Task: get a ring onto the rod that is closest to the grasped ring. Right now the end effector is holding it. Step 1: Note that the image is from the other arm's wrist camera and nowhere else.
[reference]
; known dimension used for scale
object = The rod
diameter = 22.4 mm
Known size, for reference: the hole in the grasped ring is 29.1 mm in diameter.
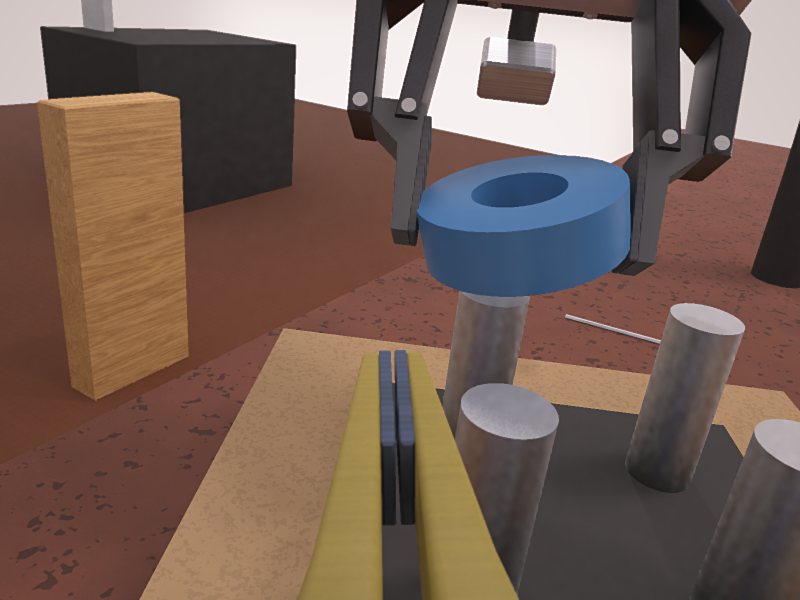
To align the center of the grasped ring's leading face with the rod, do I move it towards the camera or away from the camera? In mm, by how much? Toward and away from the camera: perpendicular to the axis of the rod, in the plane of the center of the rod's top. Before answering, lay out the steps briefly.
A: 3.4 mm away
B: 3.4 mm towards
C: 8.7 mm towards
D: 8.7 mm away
Lower end at (524, 248), rod at (494, 292)
Gap along the axis ≈ 15.0 mm
Pushed straight on, it lands at (516, 291)
Its miss has a component of 4.1 px away from the camera
Scale that way ≈ 1.19 px/mm
Offset = 4.1 / 1.19 = 3.4 mm
Answer: B
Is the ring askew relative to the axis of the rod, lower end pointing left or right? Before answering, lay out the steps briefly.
Lower end at (524, 248)
10 mm back along its center line: (521, 218)
If it were straight, that would be at (530, 218)
The difference has a component of 8.3 px left
At about 3.29 px/mm, that's 8.3 / 3.29 = 2.5 mm
Its tail end leans asin(2.5 / 10) = 14° that way, so its lower end points right
Answer: Right
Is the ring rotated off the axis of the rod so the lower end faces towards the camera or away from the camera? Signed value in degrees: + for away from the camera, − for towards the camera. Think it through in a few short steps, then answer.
If it were straight, the ring would be seen about 71° from end-on
It's seen about 65° from end-on
Its tail end leans 71 - 65 = 6° towards the camera, so its lower end points away from the camera
Answer: 6
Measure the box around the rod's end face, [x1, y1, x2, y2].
[460, 278, 529, 307]
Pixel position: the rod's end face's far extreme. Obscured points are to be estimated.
(497, 279)
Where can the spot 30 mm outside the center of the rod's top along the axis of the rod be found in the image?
(510, 201)
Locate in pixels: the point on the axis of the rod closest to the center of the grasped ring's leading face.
(502, 248)
